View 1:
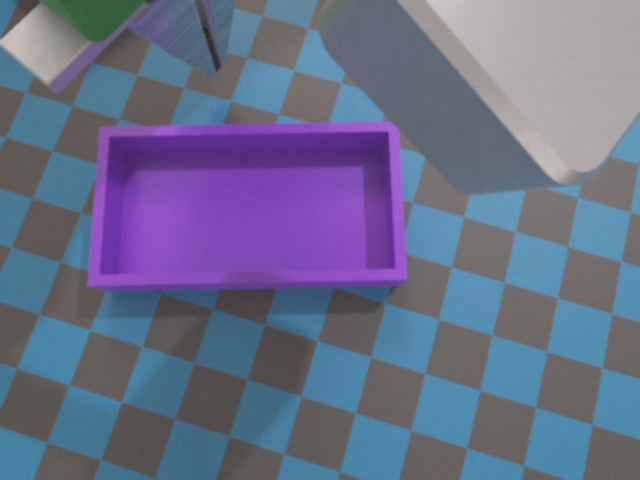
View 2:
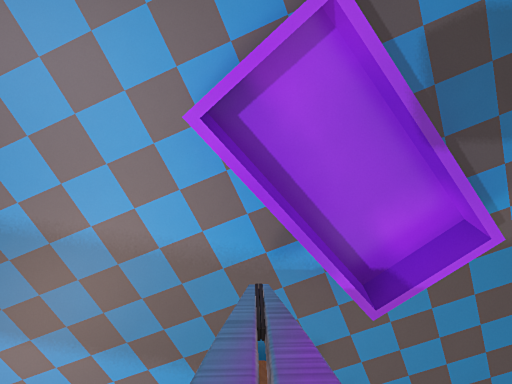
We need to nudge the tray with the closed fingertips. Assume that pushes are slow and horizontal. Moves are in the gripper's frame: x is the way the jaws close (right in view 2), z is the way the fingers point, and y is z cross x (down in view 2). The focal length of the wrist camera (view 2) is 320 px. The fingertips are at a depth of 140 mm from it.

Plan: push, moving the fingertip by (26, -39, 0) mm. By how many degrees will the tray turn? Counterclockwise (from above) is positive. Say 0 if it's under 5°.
0

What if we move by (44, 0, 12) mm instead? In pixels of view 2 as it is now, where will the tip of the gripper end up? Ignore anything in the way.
(350, 270)
